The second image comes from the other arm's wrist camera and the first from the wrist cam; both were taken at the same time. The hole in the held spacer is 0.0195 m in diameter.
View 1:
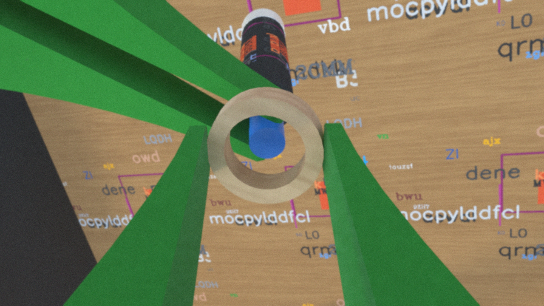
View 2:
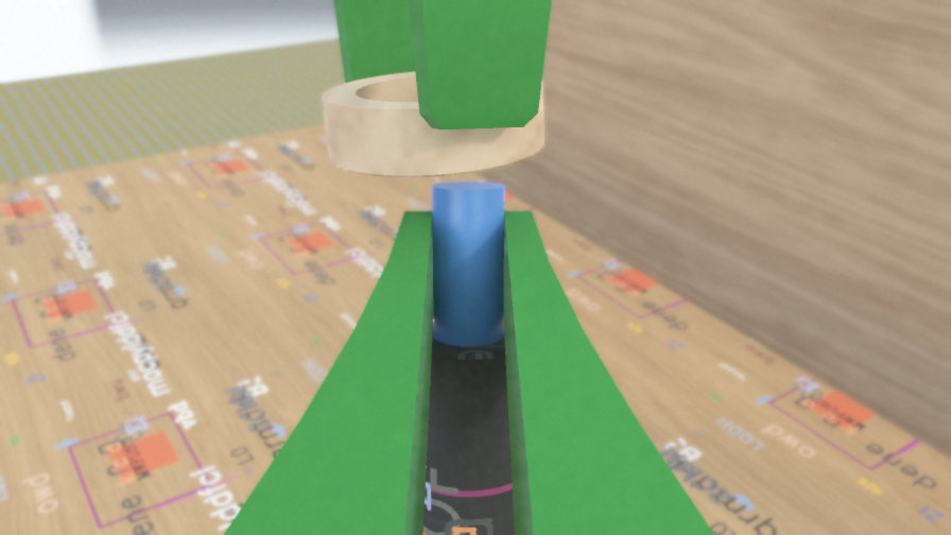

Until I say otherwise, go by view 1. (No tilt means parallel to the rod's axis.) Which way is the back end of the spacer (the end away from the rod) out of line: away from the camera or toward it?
Toward it
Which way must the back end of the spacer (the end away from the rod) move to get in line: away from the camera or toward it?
Away from the camera
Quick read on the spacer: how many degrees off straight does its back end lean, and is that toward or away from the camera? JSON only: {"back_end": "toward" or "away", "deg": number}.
{"back_end": "toward", "deg": 6.9}
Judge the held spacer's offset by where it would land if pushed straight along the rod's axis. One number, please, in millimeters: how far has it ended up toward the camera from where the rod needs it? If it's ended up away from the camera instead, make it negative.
+4 mm
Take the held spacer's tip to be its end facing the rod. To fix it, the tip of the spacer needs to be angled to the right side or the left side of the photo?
It needs to be angled to the left side.
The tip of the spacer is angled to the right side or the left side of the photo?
It is angled to the right side.
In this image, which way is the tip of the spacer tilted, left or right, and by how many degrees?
Right, 7.3 degrees
